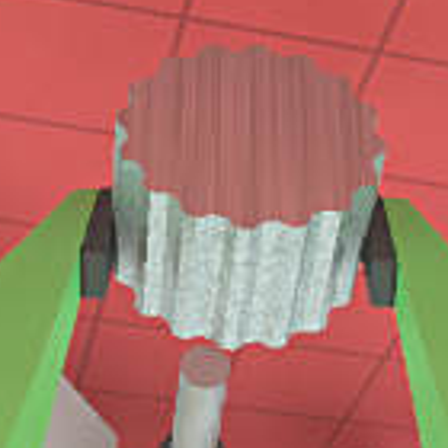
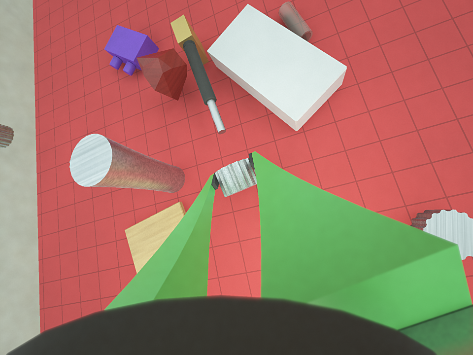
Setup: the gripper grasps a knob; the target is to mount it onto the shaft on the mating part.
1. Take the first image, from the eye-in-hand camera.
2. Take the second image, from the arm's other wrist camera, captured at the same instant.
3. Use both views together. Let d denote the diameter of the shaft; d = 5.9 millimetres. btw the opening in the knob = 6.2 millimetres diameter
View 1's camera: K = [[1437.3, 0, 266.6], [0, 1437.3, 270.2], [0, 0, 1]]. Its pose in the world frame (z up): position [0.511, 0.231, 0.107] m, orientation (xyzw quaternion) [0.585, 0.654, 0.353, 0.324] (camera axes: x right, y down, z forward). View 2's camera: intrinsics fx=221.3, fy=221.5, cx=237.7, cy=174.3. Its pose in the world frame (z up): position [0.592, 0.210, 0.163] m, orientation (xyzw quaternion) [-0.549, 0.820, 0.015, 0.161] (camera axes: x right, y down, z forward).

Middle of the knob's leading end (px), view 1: (235, 252)
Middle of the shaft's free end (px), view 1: (205, 366)
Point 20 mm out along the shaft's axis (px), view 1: (218, 276)
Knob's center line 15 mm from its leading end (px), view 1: (249, 146)
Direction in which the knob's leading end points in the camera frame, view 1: [-0.11, 0.66, 0.74]
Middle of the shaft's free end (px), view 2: (222, 132)
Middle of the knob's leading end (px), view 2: (232, 166)
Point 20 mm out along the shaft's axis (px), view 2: (232, 157)
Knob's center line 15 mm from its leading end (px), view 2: (241, 187)
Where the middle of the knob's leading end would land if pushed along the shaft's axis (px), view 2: (220, 132)
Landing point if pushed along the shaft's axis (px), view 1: (217, 372)
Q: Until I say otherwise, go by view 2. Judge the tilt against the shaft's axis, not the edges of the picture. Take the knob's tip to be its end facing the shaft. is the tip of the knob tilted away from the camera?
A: no
